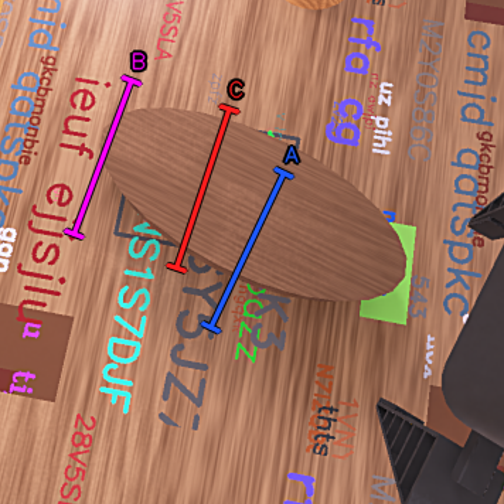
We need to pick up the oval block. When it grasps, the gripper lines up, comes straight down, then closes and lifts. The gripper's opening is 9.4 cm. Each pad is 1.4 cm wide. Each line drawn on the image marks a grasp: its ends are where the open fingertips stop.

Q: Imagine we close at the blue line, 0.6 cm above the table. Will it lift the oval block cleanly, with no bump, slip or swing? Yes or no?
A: No
